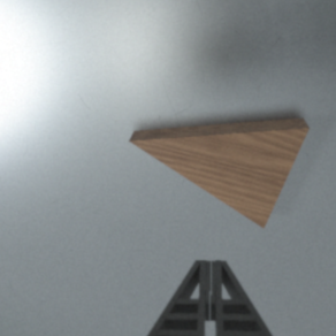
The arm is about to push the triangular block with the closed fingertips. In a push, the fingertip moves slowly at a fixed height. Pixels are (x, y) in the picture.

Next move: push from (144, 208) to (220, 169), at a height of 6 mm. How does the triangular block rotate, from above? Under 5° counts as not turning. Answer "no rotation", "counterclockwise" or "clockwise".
no rotation
